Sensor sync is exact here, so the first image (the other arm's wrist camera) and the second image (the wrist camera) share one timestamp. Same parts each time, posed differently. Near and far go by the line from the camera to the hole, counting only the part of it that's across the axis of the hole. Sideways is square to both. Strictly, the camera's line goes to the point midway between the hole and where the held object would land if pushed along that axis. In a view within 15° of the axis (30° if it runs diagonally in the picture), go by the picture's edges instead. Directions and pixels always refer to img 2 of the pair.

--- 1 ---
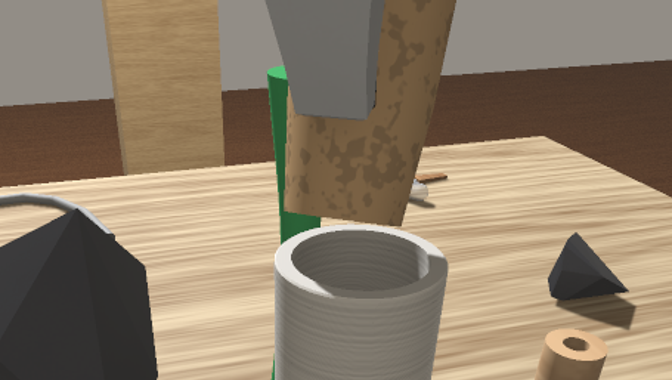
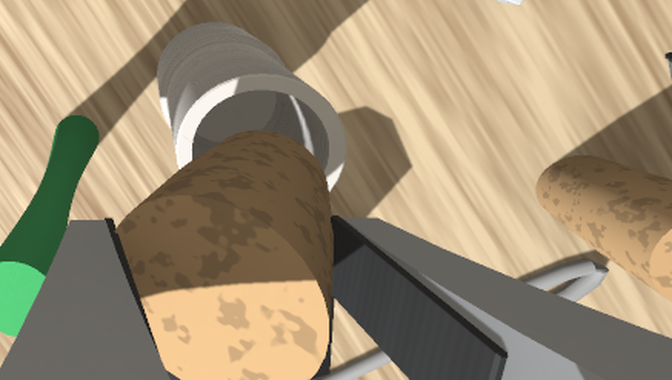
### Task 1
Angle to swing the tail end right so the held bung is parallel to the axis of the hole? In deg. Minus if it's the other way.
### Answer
+18

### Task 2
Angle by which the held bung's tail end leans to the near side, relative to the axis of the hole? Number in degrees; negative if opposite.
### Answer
+13

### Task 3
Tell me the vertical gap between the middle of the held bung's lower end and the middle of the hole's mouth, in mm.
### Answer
7.8 mm

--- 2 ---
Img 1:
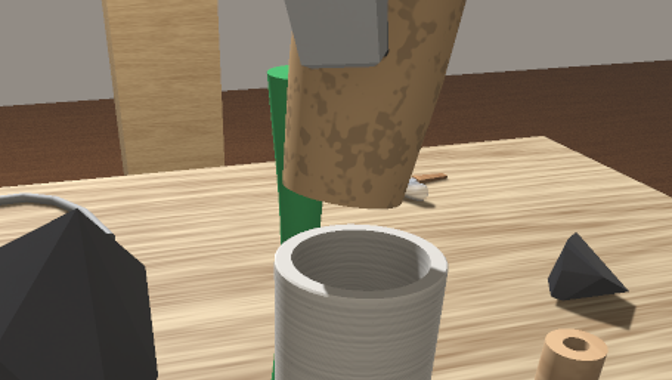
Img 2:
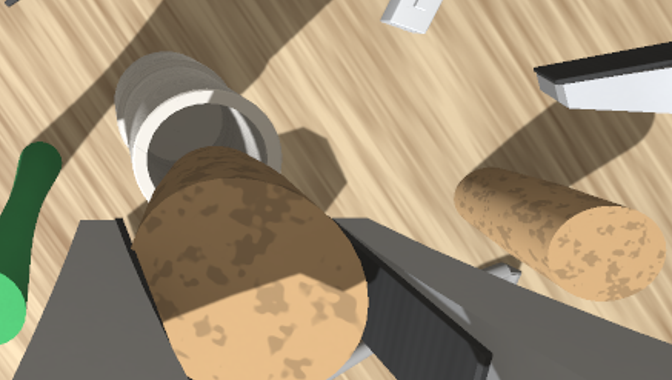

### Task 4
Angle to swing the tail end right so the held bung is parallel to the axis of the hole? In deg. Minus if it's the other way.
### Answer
+9

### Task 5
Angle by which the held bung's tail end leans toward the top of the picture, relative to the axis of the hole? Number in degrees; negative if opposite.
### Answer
+6

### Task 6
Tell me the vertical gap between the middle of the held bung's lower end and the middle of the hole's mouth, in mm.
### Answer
13.6 mm
